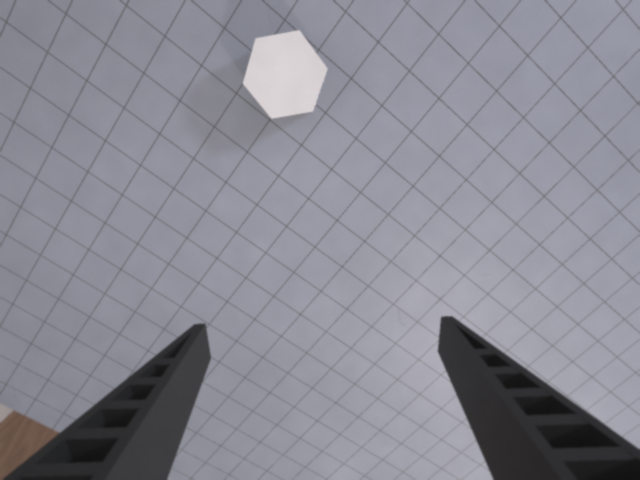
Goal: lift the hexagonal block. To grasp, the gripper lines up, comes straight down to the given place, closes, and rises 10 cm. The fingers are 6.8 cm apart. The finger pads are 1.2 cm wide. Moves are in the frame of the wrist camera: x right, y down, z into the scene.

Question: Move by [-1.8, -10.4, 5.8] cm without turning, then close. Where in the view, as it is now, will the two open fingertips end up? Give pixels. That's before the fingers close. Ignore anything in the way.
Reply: [208, 76] and [357, 71]

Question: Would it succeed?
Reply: Yes.

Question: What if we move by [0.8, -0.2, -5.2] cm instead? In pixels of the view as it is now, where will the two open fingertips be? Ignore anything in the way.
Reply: [152, 426] and [607, 412]

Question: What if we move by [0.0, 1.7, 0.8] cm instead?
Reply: [215, 388] and [431, 382]

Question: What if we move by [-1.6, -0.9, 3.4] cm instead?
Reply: [195, 293] and [369, 287]
